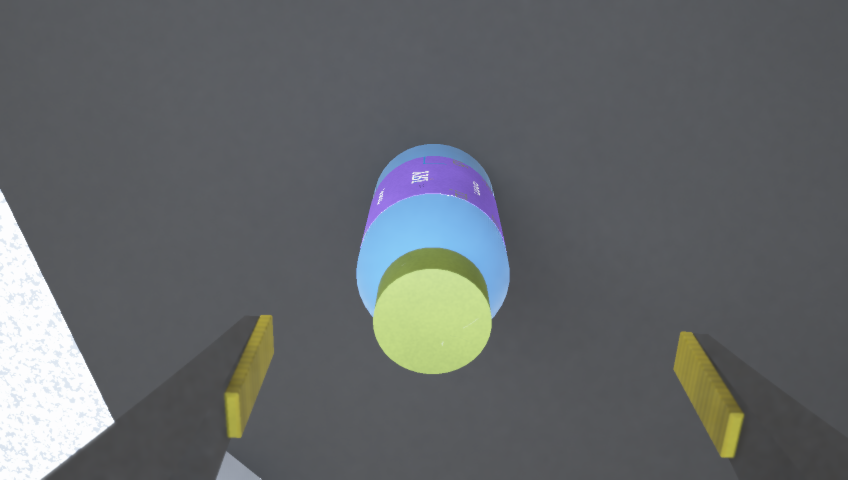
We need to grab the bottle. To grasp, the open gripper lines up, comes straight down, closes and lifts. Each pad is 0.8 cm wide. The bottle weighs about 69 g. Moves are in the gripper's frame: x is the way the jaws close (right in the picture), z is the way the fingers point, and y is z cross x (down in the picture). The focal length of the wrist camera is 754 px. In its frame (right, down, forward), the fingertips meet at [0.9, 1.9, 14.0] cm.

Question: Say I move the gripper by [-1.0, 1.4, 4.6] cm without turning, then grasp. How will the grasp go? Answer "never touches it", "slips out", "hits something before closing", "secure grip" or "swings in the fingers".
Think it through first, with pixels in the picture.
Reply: Open fingertips: [270, 292] and [571, 304]
Their height above the table: 7.4 cm
Way in: clear.
The fingers overlap it by 1.2 cm from their tips.
Width at the pads: 2.7 cm
Once gripped, the pads press on it head-on.
Weight: about 69 g
Center of mass: [433, 245], 0.1 cm horizontally from the middle of where it's gripped
The pads can hold that.
Answer: secure grip
